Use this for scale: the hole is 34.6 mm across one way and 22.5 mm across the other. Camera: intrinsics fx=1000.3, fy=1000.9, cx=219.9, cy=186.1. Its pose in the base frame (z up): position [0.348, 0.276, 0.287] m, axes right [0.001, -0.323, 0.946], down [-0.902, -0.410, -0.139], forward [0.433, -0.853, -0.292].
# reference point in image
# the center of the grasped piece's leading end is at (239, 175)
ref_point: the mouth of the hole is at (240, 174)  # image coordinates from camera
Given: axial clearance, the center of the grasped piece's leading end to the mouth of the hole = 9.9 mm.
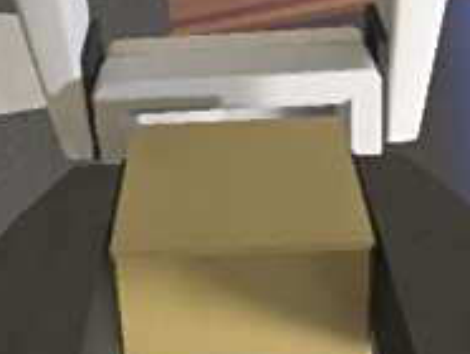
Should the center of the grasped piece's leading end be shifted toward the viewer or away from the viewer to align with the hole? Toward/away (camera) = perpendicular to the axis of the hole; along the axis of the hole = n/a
Away
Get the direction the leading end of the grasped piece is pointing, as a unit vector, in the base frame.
[0.79, -0.58, -0.20]
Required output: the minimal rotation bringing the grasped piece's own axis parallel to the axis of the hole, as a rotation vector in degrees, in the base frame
[0, 0, 0]
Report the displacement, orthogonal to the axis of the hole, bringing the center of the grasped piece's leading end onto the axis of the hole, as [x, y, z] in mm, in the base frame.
[-2.9, -3.7, -0.8]
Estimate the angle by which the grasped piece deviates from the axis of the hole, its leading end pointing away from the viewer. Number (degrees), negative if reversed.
0
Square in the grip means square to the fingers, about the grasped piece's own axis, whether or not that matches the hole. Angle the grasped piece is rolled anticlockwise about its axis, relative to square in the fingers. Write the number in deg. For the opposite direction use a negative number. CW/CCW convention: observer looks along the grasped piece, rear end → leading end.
0
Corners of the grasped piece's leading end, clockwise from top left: (139, 126), (335, 118), (334, 221), (148, 228)
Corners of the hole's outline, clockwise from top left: (132, 118), (342, 107), (343, 227), (144, 237)
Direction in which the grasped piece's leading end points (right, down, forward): [0.00, -0.45, 0.89]
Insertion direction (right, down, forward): [0.00, -0.45, 0.89]
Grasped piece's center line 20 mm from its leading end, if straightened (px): (241, 238)
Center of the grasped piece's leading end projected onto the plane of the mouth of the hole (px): (238, 149)
